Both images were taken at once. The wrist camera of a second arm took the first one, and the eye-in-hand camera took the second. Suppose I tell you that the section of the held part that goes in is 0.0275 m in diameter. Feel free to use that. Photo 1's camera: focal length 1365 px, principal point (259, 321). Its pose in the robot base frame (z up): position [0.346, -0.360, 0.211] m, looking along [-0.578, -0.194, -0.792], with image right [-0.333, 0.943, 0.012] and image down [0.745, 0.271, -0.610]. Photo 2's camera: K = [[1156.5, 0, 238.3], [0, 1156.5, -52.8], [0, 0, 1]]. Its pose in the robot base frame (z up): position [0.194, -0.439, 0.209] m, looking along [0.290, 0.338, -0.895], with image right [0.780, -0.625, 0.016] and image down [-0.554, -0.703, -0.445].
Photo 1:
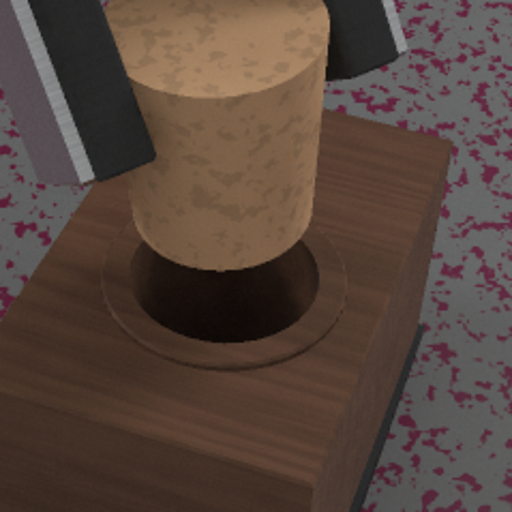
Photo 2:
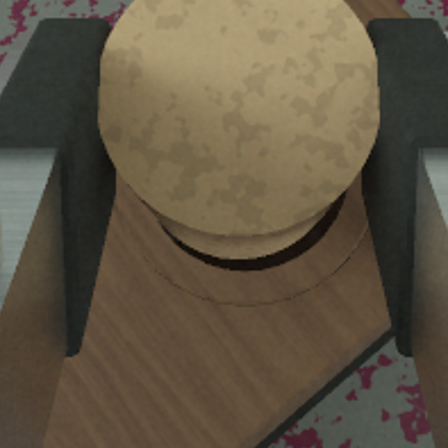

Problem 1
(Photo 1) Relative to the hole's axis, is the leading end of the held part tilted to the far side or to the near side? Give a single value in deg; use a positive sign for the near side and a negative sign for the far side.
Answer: -2
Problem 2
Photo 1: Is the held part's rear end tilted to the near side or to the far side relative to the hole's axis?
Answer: near side
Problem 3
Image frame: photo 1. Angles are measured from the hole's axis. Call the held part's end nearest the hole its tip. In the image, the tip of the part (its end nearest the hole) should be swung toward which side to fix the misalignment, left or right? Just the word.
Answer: left
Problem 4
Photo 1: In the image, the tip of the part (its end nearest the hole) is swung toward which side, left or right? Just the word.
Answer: right
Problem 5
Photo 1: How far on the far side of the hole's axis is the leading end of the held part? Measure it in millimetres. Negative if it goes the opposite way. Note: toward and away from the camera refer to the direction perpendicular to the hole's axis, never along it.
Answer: 1.2
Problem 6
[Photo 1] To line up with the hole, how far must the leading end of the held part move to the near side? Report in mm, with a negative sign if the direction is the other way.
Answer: 1.2
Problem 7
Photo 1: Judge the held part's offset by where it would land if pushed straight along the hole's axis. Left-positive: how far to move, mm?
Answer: -0.7 mm
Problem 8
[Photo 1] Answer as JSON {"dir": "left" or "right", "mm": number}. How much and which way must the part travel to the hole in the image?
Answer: {"dir": "right", "mm": 0.7}
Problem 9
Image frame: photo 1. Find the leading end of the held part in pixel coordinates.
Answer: (222, 206)
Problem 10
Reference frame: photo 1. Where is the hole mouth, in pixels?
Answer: (224, 273)
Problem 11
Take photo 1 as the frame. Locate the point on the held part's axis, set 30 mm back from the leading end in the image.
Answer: (214, 34)
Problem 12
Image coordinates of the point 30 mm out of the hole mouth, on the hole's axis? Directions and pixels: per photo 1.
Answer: (232, 112)
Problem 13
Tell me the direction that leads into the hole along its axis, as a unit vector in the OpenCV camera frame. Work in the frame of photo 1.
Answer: [-0.05, 0.69, 0.72]
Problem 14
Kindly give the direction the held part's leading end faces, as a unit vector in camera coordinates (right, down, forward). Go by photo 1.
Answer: [0.01, 0.66, 0.75]
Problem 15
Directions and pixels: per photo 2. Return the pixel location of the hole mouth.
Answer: (245, 164)
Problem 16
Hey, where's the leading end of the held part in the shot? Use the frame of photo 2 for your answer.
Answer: (238, 155)
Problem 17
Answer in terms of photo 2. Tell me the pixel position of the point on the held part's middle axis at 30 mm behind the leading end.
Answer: (238, 93)
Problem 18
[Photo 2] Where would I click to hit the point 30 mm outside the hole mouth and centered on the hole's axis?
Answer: (227, 110)
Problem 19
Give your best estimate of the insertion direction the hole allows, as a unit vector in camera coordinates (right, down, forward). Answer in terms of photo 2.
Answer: [0.08, 0.38, 0.92]
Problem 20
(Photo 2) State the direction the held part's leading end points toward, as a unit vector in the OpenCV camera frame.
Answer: [0.00, 0.38, 0.93]
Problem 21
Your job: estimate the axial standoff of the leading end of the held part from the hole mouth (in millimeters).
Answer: 12.4 mm
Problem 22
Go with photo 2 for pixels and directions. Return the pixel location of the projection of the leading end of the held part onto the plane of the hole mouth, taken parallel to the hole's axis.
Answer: (245, 174)
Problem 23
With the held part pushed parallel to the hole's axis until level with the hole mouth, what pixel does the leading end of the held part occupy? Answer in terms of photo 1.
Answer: (220, 268)
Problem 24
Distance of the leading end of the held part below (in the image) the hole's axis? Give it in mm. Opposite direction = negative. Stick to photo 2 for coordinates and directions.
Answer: 1.4
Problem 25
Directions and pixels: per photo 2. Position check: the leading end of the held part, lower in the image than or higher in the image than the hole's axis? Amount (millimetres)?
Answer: lower, 1.4 mm
